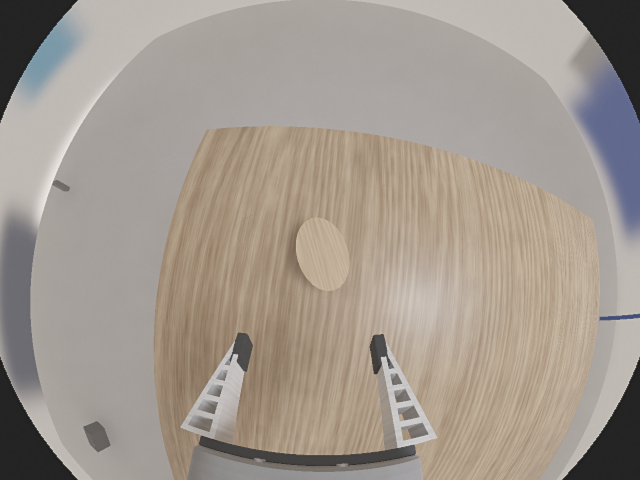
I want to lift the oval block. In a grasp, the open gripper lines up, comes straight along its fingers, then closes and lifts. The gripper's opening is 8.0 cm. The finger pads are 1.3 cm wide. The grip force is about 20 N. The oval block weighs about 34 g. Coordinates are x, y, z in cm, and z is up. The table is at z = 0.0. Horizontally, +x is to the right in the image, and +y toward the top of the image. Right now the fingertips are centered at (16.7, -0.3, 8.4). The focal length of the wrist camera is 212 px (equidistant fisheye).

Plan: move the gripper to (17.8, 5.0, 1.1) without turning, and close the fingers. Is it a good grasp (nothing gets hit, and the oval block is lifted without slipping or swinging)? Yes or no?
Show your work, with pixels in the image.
Open fingertips: (285, 272) and (365, 271)
Their height above the table: 1.1 cm
Way in: clear.
The fingers overlap it by 1.9 cm from their tips.
Width at the pads: 4.6 cm
Once gripped, the pads press on it about 15° from head-on.
Weight: about 34 g
Center of mass: (322, 254)
The pads can hold that.
Answer: Yes

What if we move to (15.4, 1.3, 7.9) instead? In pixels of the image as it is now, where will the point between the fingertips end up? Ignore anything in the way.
(290, 317)

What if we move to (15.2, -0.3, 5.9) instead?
(291, 334)

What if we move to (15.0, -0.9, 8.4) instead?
(283, 349)

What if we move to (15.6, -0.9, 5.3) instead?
(298, 340)

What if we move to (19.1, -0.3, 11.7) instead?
(353, 357)

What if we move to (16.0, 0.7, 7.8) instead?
(299, 327)

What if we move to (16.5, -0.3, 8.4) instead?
(306, 343)

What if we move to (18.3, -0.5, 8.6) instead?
(333, 346)
